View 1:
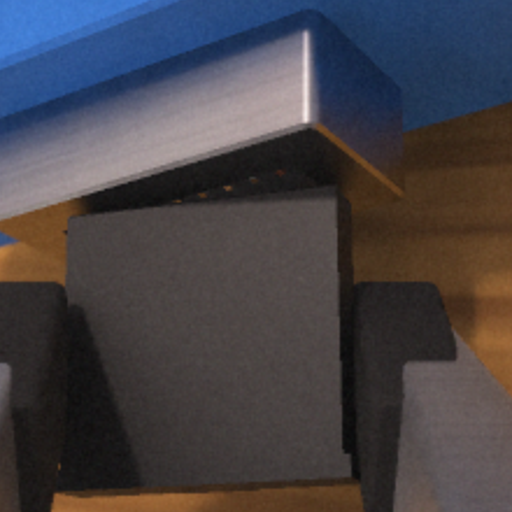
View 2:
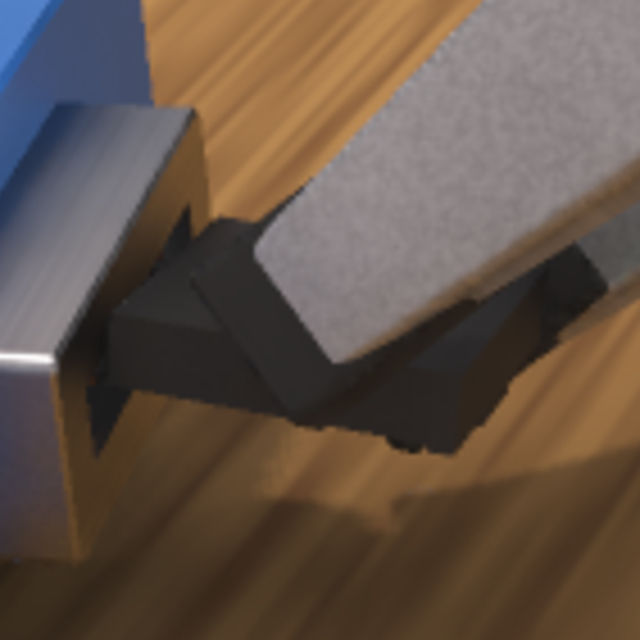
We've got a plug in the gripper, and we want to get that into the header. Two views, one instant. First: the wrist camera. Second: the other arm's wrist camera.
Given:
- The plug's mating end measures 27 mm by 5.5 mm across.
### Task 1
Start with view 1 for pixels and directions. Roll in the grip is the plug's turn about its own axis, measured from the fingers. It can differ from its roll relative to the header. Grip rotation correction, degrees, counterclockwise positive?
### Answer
-21.2°
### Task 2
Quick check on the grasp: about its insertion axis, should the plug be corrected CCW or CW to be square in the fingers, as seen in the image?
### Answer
CW
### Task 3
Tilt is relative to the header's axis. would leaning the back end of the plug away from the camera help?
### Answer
no
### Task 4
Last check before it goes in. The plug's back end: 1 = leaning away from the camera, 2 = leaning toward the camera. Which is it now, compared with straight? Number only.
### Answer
1
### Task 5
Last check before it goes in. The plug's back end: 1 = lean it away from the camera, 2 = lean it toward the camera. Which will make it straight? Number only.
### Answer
2
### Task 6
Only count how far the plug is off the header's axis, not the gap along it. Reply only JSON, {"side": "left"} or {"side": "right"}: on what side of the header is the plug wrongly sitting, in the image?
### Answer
{"side": "right"}
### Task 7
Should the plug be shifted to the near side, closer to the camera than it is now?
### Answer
No
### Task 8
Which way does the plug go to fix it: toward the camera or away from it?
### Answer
Away from the camera, 2.5 mm.
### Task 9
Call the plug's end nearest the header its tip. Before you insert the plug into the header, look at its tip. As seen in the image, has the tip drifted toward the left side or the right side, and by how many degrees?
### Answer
The left side, 1.8 degrees
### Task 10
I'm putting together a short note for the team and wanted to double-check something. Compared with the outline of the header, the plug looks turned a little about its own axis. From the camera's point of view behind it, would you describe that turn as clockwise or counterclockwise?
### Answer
Clockwise
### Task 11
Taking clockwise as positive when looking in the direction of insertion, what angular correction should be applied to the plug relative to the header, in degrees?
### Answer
-14.4°
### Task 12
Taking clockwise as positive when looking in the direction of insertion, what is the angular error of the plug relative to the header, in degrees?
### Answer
14.4°
